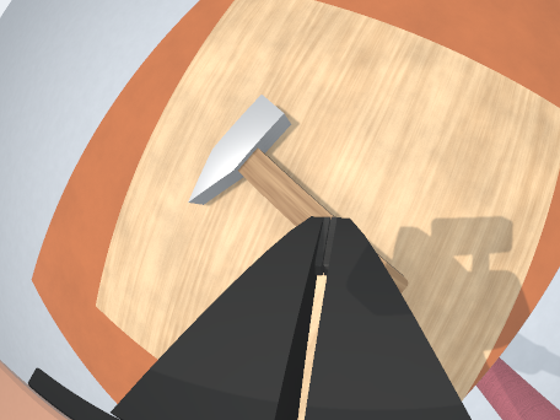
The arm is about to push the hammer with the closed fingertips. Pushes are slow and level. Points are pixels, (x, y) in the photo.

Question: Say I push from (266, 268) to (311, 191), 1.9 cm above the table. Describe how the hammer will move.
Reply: It slides, and turns counterclockwise by about 20° (seen from above).
